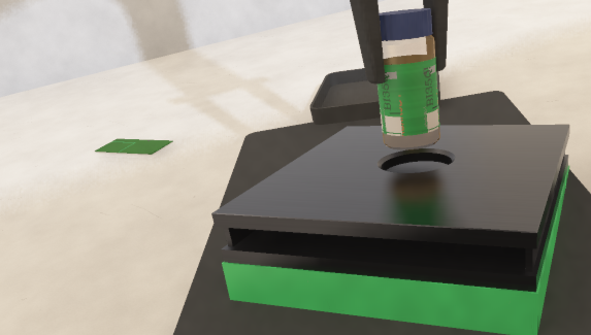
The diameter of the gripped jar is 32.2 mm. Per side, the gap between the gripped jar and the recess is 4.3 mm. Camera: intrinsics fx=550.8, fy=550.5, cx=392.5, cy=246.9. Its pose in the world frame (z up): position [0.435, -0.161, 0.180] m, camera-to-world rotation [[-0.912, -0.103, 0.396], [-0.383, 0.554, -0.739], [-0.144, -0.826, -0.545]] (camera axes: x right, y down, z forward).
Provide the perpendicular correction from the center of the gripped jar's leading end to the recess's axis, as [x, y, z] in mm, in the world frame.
[-1.5, 0.1, 0.0]
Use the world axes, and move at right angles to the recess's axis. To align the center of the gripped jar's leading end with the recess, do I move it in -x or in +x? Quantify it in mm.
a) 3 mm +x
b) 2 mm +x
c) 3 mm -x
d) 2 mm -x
d
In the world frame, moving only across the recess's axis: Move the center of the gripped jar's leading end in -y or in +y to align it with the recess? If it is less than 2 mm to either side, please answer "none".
none
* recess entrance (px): (416, 160)
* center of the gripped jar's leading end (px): (412, 142)
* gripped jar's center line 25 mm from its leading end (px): (408, 98)
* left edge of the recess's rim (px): (380, 163)
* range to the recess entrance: 31.9 cm
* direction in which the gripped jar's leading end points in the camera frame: [0.10, 0.89, 0.44]
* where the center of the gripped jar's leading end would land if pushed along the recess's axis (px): (413, 159)
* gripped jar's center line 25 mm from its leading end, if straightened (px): (408, 98)
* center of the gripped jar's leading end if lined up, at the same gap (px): (414, 142)
